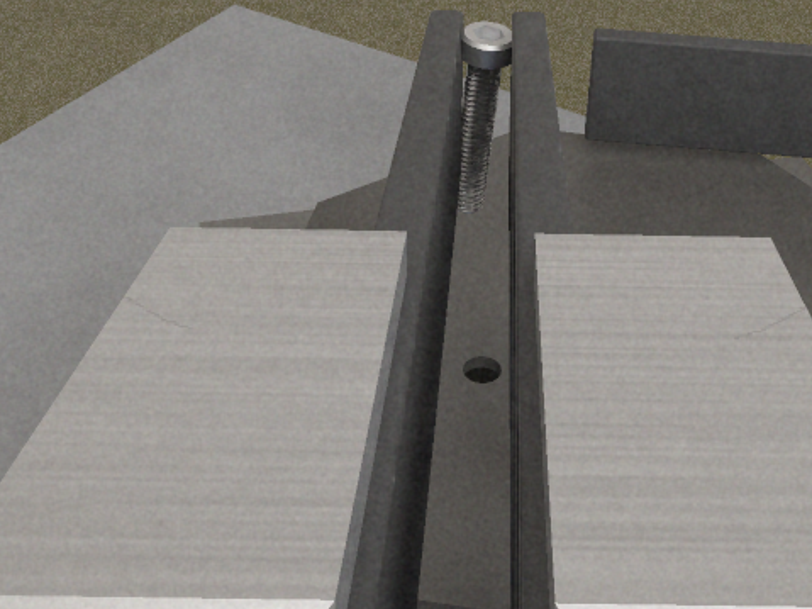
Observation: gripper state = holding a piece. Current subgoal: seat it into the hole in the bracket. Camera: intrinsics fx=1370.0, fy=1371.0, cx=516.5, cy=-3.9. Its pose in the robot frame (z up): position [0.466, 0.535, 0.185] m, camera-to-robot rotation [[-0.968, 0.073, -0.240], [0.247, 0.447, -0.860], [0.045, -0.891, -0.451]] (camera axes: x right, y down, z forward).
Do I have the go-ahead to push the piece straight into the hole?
No. Tilt the piece's back end 5 degrees left, pivoting on its bottom. Move the piece 3 mm right and 6 mm away from the camera. Then guide it straight in.

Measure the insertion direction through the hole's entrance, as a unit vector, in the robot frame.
[0.00, 0.00, -1.00]

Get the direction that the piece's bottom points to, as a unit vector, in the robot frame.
[0.08, -0.02, -1.00]

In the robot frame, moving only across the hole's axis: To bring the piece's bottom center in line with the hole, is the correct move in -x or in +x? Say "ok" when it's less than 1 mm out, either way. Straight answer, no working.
-x
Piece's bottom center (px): [466, 203]
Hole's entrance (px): [482, 369]
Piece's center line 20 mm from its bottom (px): [486, 55]
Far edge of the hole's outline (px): [482, 356]
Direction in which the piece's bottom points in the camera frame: [-0.12, 0.88, 0.45]
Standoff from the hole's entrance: 31 mm
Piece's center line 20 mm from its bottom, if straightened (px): [471, 53]
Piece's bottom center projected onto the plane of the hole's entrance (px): [459, 403]
